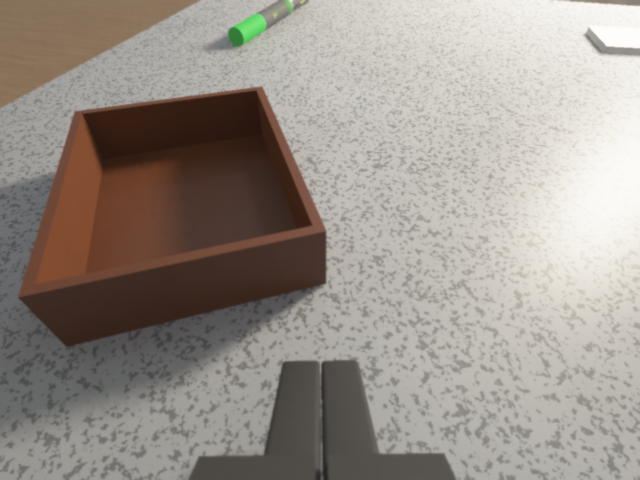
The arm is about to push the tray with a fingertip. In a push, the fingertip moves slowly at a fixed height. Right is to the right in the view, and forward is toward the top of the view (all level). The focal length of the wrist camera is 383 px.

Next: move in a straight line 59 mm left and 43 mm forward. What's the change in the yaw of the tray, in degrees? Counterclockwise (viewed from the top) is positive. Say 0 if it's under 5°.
-13

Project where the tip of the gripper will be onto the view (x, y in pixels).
(164, 266)

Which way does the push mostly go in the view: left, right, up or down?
left

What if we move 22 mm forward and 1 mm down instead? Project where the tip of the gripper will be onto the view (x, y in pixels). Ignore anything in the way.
(320, 313)

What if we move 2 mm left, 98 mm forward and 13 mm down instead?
(315, 198)

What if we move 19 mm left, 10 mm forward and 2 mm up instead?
(261, 341)
